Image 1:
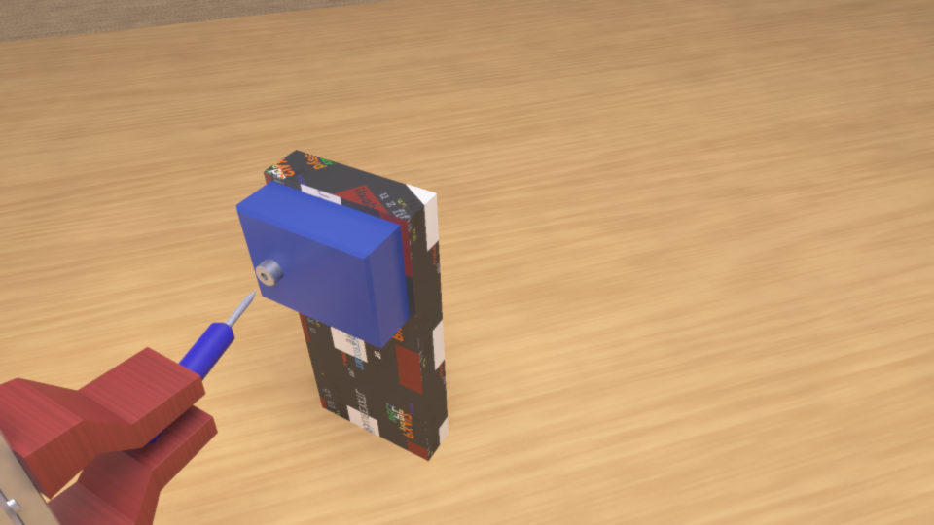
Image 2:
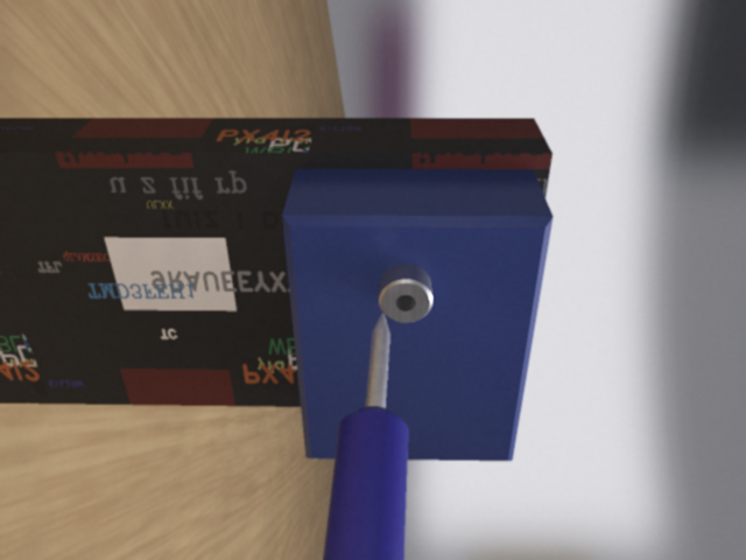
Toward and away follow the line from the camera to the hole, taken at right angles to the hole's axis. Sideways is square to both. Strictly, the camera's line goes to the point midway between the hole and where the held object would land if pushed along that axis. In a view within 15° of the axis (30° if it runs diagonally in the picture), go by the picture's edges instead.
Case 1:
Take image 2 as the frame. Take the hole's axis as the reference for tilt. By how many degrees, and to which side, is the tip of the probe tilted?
2.8° to the right
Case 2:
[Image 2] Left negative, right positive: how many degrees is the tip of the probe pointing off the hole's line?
2.8°
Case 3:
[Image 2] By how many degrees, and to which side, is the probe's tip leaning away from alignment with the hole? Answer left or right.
2.8 degrees, right
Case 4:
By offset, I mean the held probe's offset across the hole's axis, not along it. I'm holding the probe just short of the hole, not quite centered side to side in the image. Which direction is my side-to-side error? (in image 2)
Leftward.
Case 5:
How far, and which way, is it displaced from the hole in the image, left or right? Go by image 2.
3.4 mm left
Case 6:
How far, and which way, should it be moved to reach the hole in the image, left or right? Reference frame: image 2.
3.4 mm right
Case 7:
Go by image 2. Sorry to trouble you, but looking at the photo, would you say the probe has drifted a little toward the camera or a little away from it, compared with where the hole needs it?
toward
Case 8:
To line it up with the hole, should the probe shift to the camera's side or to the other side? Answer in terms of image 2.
the other side
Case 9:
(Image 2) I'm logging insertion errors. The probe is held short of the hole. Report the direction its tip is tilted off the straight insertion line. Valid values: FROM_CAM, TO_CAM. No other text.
TO_CAM
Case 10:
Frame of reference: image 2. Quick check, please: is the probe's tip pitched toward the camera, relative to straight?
Yes
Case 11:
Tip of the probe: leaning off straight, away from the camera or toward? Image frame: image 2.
Toward
